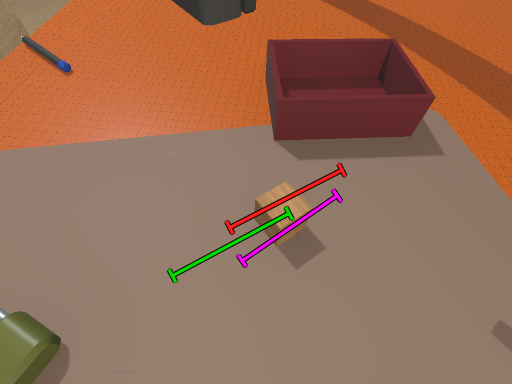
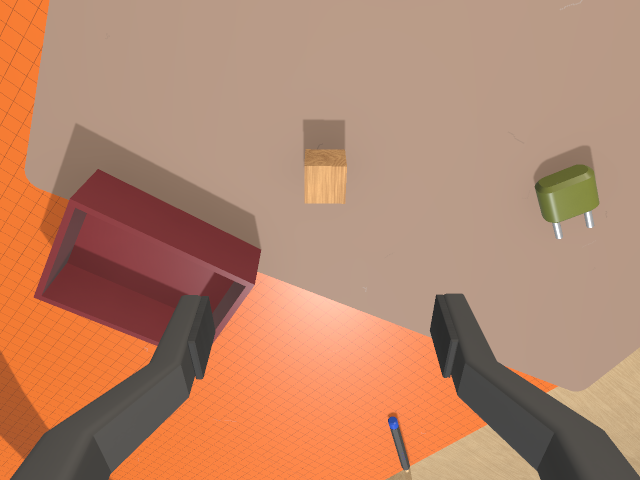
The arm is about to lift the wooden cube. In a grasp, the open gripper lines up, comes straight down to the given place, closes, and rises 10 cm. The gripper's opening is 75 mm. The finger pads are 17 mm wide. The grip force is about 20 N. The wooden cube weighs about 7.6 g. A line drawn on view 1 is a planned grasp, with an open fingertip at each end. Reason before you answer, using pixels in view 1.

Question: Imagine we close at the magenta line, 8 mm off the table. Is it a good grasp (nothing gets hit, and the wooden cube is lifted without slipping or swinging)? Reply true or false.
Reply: Open fingertips: (242, 260) and (337, 195)
Way in: clear.
The fingers overlap it by 15 mm from their tips.
Width at the pads: 23 mm
Once gripped, the pads press on it head-on.
Weight: about 7.6 g
Center of mass: (281, 213), 8 mm horizontally from the middle of where it's gripped
The pads can hold that.
Answer: true
